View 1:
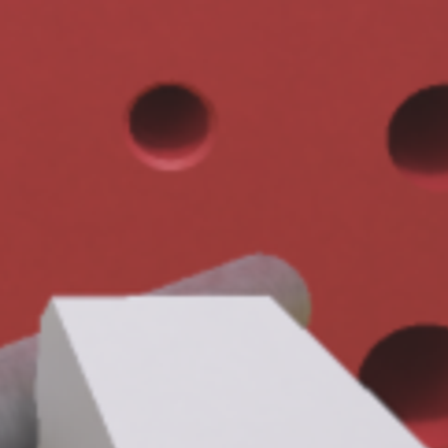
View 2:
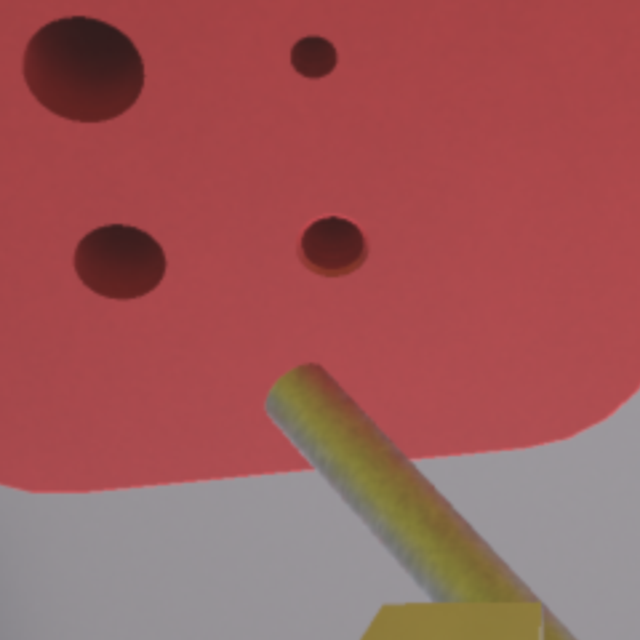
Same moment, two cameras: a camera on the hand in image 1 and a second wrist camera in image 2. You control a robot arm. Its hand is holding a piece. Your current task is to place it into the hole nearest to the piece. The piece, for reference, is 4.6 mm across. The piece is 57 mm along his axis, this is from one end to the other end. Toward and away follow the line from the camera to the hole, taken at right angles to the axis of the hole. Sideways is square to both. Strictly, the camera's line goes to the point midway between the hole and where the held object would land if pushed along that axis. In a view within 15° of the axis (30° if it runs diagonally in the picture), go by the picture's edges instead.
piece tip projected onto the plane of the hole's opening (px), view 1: [206, 148]
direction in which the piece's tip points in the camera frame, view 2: [-0.66, -0.53, 0.53]
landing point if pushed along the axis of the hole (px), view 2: [302, 233]
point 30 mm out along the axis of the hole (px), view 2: [333, 505]
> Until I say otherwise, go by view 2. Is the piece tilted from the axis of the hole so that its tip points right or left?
left
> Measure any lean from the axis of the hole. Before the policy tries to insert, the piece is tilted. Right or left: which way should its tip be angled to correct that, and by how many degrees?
Right, 33 degrees
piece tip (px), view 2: [296, 392]
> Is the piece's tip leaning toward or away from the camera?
It's leaning toward the camera.
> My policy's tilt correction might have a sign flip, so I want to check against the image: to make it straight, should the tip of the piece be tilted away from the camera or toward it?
The tip should be tilted away from the camera.
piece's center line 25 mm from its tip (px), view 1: [21, 404]
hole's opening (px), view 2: [332, 246]
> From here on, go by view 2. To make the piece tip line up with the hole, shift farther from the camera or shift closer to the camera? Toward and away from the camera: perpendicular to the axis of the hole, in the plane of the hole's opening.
farther
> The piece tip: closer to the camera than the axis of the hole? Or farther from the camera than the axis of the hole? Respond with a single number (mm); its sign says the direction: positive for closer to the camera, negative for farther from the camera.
1.1
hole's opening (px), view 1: [170, 125]
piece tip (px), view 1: [265, 301]
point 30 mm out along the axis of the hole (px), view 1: [254, 369]
